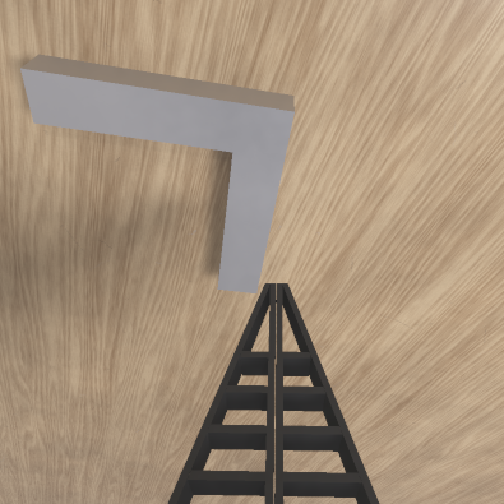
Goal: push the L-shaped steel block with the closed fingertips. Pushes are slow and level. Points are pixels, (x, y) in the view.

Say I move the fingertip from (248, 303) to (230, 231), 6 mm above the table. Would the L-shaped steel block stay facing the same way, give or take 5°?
Yes.
